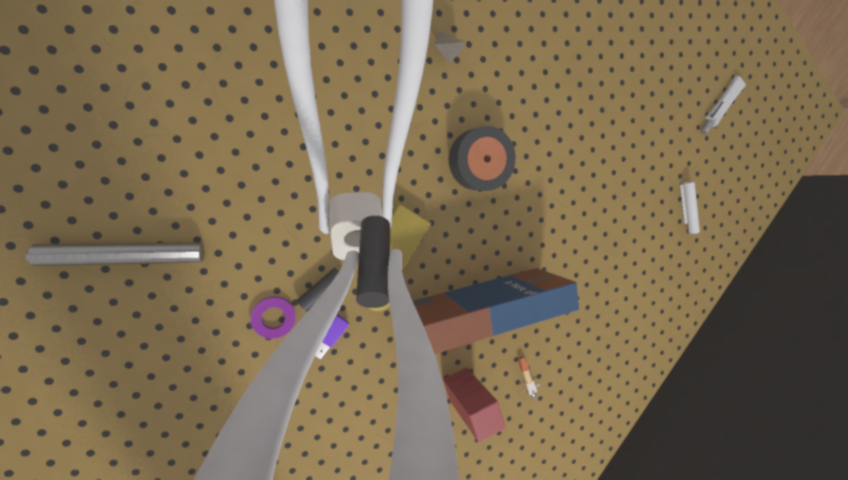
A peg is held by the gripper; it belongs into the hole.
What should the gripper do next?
Swing the peg's tail end 7.5° right, pivoting on its leading end. Shift the peg 8 mm left and 11 mm farther from the camera. Then push it straight in.
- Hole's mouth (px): x=359, y=239
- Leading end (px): x=375, y=224
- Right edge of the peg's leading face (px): x=390, y=224
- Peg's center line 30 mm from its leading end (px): x=373, y=284
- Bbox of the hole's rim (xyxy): [343, 230, 373, 248]
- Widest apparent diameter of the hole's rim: 30 px
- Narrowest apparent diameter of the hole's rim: 17 px
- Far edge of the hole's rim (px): x=360, y=247
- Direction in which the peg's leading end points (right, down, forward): [-0.04, -0.80, 0.60]
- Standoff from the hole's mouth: 1 mm
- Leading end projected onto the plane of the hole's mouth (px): x=375, y=223
